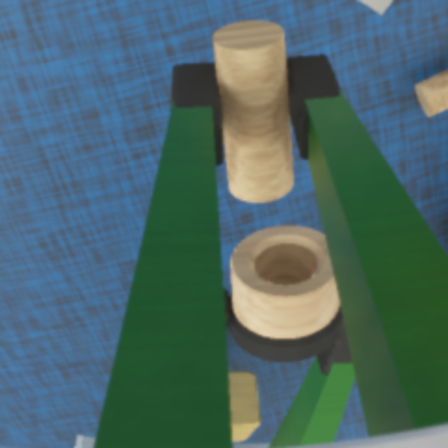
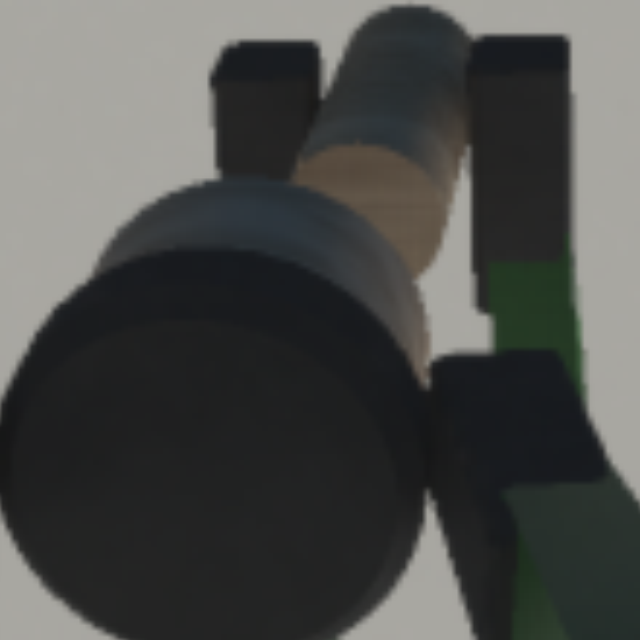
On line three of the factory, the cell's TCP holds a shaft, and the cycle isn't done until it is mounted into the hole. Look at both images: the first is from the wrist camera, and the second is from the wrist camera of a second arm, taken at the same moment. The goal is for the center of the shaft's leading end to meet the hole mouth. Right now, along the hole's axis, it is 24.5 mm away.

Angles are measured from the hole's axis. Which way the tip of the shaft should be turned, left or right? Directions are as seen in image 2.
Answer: It should be turned to the right.

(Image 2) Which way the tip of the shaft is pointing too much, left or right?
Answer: It points too much to the left.

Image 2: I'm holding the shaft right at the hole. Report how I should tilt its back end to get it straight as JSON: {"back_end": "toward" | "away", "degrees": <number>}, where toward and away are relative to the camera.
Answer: {"back_end": "away", "degrees": 2}

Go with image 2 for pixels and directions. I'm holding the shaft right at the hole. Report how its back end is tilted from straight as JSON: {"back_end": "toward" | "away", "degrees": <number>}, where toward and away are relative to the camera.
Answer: {"back_end": "toward", "degrees": 2}
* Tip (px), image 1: (261, 183)
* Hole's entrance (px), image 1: (286, 258)
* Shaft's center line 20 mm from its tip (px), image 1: (254, 105)
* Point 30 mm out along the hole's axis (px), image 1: (286, 158)
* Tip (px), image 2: (361, 221)
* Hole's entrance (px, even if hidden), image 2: (254, 337)
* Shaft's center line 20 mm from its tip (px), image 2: (391, 133)
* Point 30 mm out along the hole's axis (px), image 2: (304, 187)
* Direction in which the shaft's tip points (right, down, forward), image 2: [-0.28, 0.30, -0.91]
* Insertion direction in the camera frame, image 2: [-0.25, 0.28, -0.93]
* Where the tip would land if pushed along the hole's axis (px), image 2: (328, 348)
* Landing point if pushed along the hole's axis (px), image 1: (263, 263)

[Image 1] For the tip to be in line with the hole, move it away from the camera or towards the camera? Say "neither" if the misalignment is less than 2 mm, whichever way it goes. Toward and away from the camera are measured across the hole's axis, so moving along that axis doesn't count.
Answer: neither
